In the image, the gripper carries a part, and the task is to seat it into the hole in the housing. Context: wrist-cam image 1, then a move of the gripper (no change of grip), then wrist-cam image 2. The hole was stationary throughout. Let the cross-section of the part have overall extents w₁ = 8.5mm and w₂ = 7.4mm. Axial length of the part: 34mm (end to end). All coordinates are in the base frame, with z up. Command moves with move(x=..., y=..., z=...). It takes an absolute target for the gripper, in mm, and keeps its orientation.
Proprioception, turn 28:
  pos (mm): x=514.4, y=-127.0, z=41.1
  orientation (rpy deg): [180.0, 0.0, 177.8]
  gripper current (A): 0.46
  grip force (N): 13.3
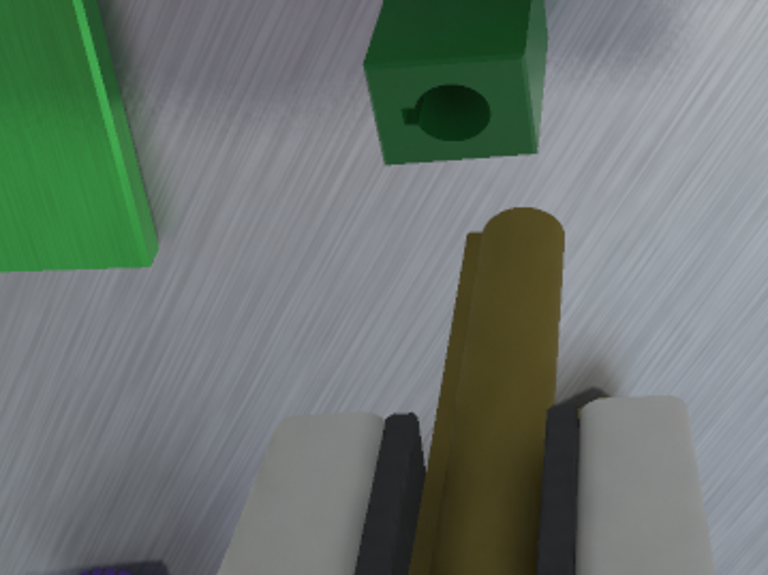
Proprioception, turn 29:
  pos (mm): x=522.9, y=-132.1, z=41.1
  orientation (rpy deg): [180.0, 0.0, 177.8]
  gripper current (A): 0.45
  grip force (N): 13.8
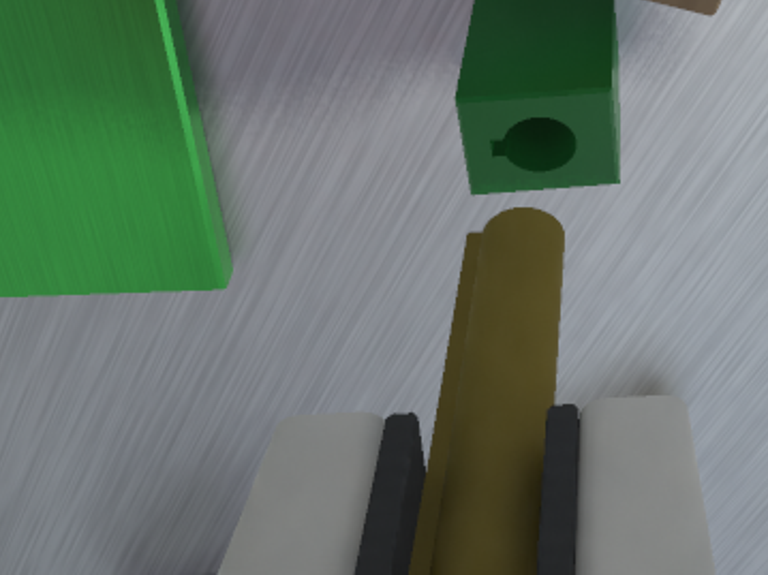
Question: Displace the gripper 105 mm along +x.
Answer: move(x=627.9, y=-132.1, z=41.1)
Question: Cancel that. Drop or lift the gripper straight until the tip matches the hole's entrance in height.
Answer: move(x=522.9, y=-132.1, z=25.5)
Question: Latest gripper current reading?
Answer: 0.45 A
